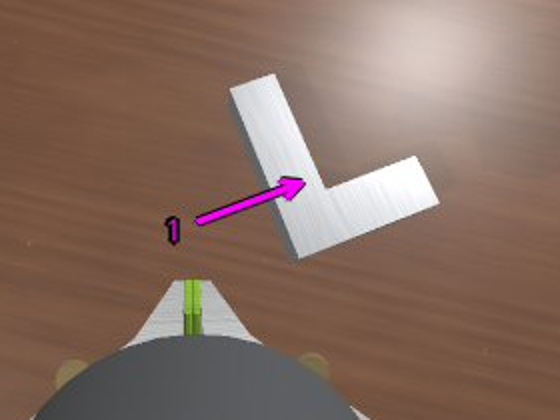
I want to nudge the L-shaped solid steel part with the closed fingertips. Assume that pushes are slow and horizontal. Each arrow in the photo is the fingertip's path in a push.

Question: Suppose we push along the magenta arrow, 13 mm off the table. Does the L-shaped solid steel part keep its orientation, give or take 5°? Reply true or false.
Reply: true

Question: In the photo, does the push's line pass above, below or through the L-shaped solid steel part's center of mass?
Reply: Through it

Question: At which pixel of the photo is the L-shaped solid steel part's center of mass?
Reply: (314, 178)

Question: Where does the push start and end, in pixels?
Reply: From (198, 221) to (300, 183)
